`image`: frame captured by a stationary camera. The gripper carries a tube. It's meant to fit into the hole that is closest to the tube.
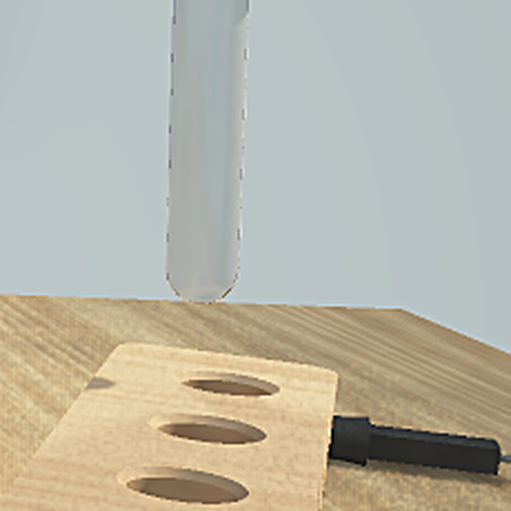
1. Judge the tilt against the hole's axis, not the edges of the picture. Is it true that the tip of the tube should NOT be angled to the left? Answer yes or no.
no
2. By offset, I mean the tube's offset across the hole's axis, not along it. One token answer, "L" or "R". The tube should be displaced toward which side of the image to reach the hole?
R
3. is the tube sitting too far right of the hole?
no
